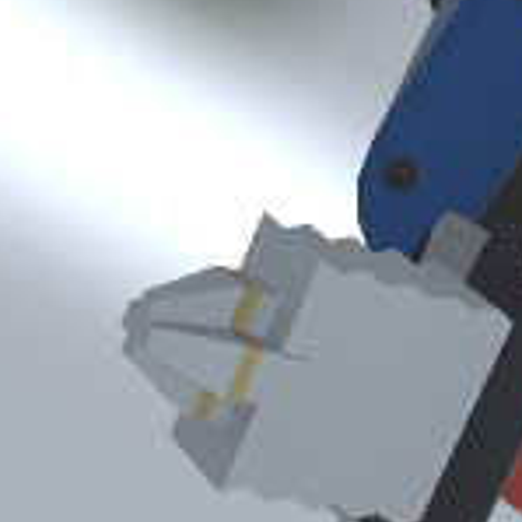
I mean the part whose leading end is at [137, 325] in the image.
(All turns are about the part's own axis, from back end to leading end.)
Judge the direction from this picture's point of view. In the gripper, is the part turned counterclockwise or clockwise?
counterclockwise
